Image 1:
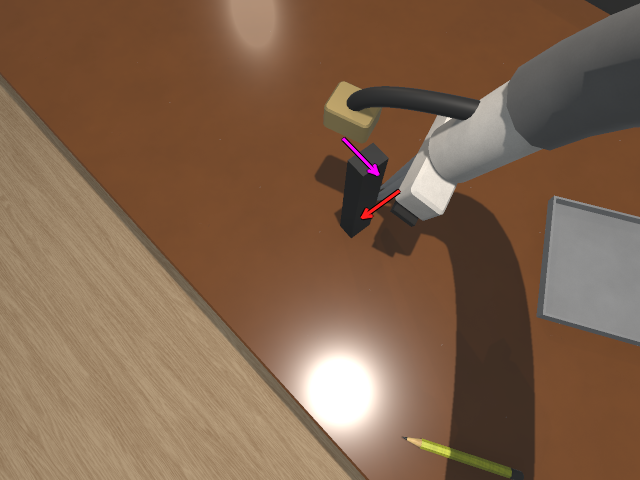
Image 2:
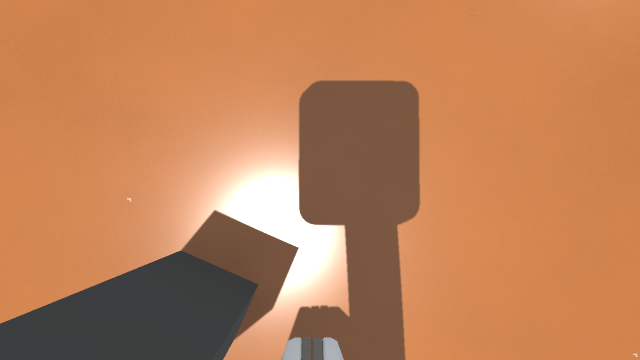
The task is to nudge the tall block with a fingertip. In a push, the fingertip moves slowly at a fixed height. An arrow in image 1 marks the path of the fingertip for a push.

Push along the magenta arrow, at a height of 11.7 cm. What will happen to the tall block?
It starts to tip over.
